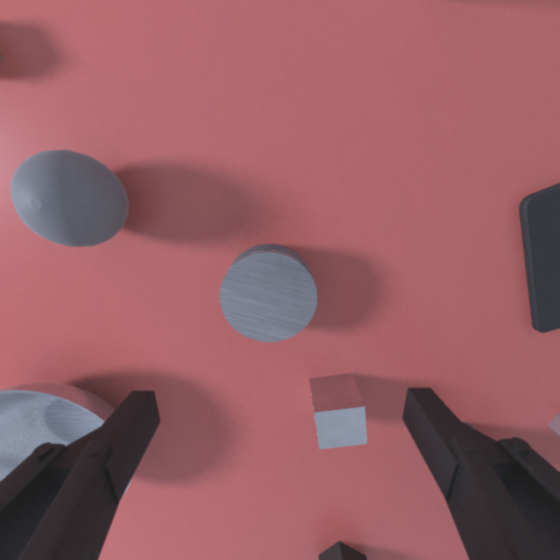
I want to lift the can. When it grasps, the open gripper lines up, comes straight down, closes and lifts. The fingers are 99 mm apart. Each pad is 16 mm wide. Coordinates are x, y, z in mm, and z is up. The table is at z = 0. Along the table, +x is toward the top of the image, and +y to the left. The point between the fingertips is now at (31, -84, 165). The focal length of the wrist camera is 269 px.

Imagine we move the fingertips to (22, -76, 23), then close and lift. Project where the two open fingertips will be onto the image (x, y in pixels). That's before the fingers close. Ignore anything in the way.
(216, 293) and (325, 292)

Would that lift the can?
Yes.
